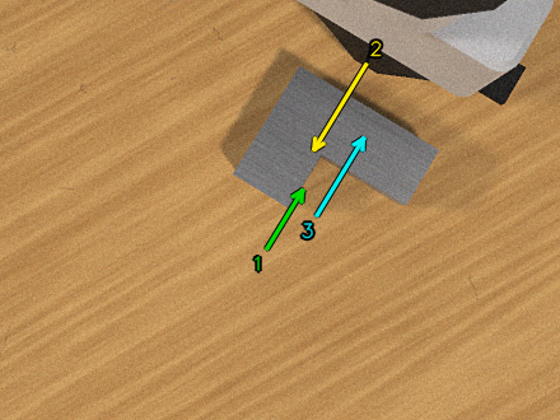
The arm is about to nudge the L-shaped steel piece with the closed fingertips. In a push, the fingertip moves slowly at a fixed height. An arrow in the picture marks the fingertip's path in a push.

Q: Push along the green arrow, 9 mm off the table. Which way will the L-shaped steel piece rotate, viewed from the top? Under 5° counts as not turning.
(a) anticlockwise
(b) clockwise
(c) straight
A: c

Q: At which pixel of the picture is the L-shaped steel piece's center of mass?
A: (330, 145)

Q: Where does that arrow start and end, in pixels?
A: From (267, 248) to (302, 190)
